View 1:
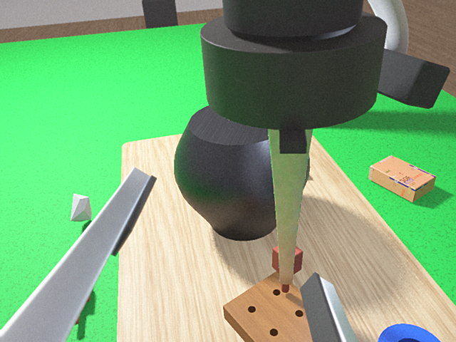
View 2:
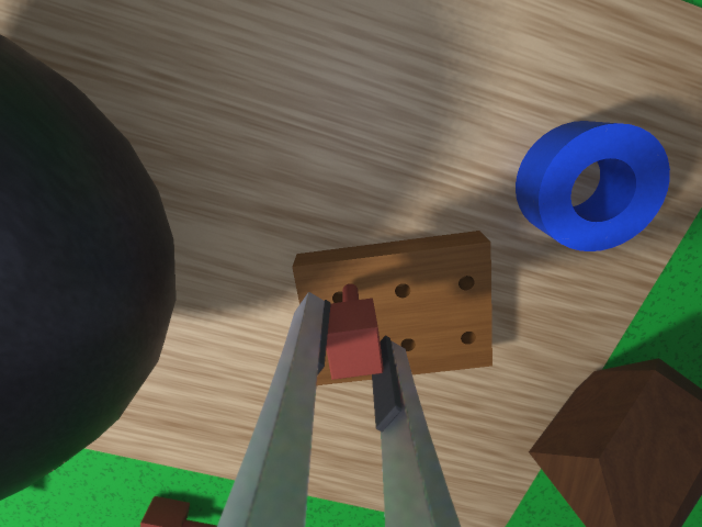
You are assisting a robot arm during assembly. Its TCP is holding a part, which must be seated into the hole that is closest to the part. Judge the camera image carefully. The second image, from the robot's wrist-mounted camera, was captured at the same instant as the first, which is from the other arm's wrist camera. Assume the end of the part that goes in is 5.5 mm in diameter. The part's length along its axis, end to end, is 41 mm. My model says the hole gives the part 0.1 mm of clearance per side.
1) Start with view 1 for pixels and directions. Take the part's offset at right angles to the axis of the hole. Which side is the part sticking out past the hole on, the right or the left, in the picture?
right

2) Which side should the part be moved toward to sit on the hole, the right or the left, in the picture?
left
